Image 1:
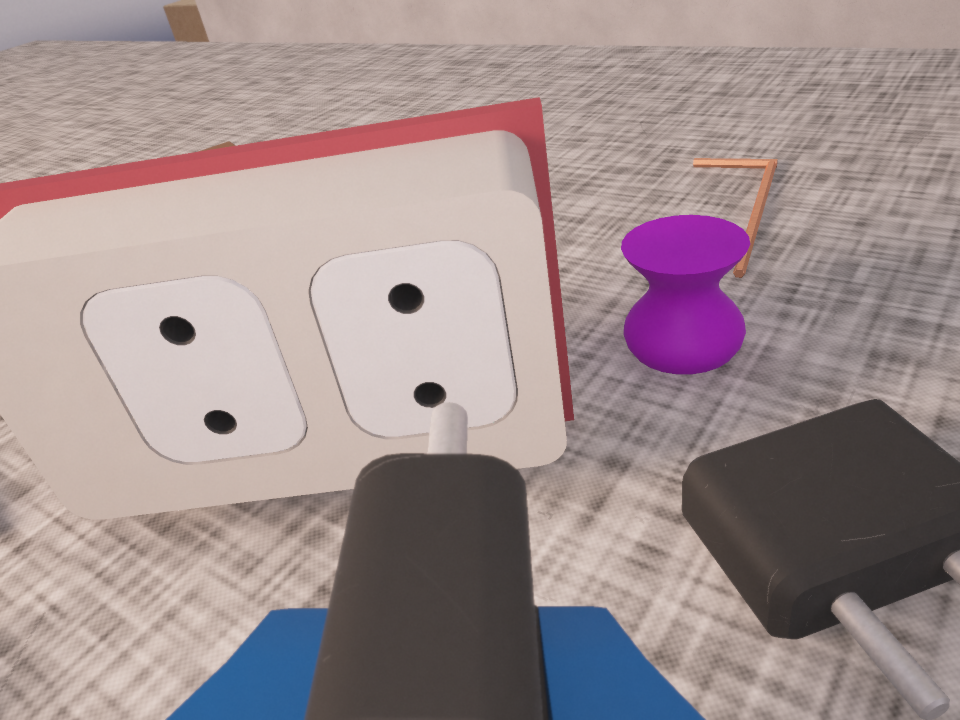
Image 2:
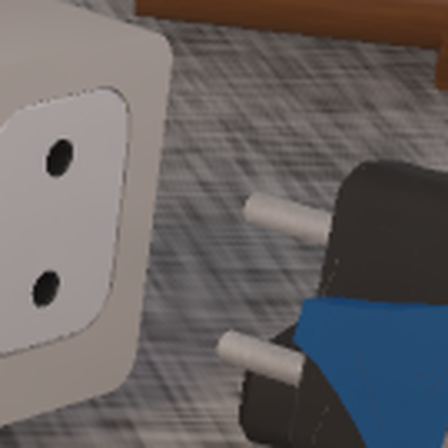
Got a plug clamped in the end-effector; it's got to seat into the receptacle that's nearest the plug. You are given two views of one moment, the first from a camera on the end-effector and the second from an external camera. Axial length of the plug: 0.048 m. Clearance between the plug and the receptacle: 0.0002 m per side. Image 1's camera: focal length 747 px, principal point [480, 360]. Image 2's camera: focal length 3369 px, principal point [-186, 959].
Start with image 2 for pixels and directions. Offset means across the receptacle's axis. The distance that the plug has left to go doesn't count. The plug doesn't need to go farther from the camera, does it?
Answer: No, it doesn't.
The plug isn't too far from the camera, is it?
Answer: Yes, it is.
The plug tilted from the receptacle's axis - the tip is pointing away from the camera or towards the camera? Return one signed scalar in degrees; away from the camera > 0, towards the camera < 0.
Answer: 2.0
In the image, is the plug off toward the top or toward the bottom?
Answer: Top
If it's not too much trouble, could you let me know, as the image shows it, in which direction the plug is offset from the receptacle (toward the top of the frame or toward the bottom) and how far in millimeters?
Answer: Toward the top of the frame, 2.5 mm
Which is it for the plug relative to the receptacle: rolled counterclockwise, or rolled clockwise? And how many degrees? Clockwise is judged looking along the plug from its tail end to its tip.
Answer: clockwise, 9.3 degrees
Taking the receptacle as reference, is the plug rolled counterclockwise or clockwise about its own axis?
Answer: clockwise
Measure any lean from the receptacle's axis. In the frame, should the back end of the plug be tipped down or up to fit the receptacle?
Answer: down
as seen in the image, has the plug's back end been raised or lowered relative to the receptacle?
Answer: it's been raised.
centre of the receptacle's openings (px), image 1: [418, 349]
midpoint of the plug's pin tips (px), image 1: [450, 474]
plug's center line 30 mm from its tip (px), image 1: [438, 688]
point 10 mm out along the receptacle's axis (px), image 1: [415, 387]
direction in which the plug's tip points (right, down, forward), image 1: [0.00, -0.54, 0.84]
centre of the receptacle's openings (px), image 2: [52, 224]
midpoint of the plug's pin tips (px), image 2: [238, 276]
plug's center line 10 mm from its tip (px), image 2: [294, 294]
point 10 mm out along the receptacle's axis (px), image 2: [105, 244]
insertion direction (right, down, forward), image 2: [-0.68, -0.41, 0.60]
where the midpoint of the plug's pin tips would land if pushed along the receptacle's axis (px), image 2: [80, 215]
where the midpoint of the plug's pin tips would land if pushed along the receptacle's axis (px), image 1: [453, 343]
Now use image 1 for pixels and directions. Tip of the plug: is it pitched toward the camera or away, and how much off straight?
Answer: Away, 3.1°
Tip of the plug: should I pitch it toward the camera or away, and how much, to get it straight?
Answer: Toward, 3.1°
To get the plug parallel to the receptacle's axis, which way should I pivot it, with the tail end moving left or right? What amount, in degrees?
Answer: right, 1.5 degrees
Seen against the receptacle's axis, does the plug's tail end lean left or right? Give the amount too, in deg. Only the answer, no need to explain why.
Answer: left, 1.5 degrees
